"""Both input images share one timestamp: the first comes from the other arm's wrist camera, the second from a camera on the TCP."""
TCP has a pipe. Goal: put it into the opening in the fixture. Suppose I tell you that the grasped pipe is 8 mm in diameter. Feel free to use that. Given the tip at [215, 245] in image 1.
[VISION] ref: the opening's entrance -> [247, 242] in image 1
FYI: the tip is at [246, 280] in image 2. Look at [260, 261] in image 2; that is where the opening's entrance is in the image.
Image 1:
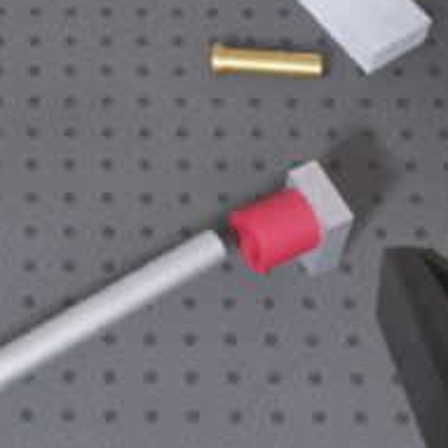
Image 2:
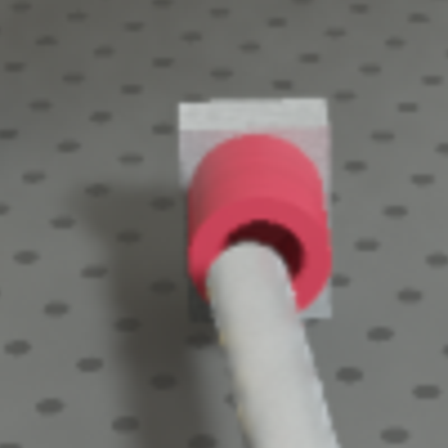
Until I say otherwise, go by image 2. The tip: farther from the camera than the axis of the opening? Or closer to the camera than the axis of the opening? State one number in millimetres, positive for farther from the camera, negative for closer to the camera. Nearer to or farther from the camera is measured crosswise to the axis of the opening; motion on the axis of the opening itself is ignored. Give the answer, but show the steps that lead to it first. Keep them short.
Image 2: tip at [246, 280], opening at [260, 261]
Image 1: tip at [215, 245], opening at [247, 242]
Let g be the gap along the axis, d the offset away from image 2's camera, and s the offset to the right in image 2
s ≈ -1.5 mm
In image 2 it looks 1.7 mm out along the axis: 0.49 g + 0.87 d + 0.01 s = 1.7
In image 1 it looks 6.4 mm out along the axis: 0.95 g + 0.29 d - 0.12 s = 6.4
Solving: g = 7.2 mm, d = -2.1 mm
So: -2.1

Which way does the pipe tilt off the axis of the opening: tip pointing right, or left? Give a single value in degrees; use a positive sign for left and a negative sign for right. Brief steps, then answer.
Tip at [246, 280]
20 mm back along its center line: [275, 389]
If it were straight, that would be at [253, 390]
The difference has a component of 22.1 px right
At about 10.89 px/mm, that's 22.1 / 10.89 = 2.0 mm
Its back end leans asin(2.0 / 20) = 6° that way, so its tip points left
So: 6

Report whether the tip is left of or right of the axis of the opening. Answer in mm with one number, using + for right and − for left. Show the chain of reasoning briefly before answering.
Tip at [246, 280], opening at [260, 261]
Gap along the axis ≈ 7.1 mm
Pushed straight in, it lands at [244, 244]
Its miss has a component of 14.8 px left
Scale that way ≈ 9.83 px/mm
Offset = 14.8 / 9.83 = 1.5 mm
So: -1.5
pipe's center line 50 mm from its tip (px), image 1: [16, 360]
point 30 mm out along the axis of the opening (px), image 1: [124, 298]
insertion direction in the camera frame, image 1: [0.90, -0.38, 0.21]
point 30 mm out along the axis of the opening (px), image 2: [272, 425]
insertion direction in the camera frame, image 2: [-0.07, -0.64, 0.76]
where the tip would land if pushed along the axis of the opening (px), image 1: [244, 232]
